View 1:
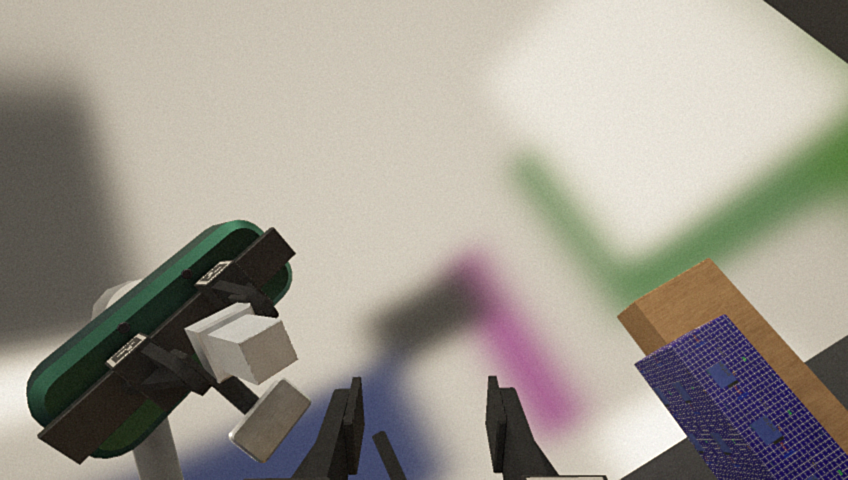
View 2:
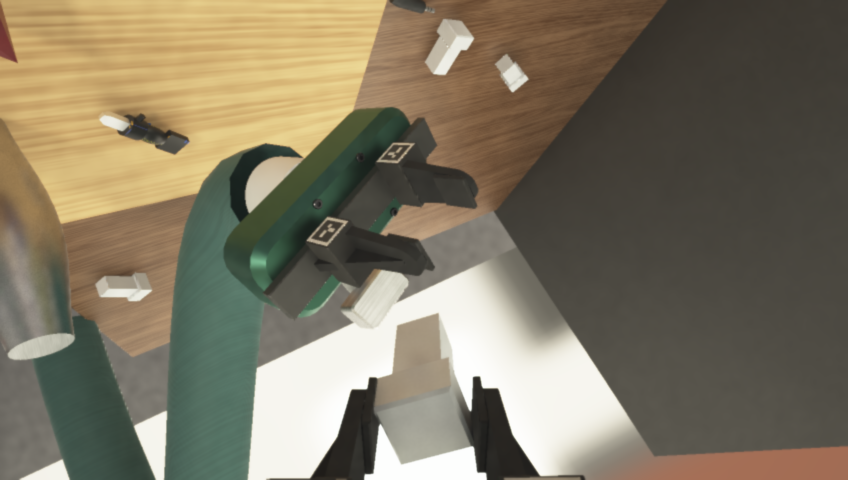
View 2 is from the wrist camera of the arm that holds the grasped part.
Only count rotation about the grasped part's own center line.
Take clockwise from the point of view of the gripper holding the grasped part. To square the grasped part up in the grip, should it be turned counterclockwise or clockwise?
Clockwise
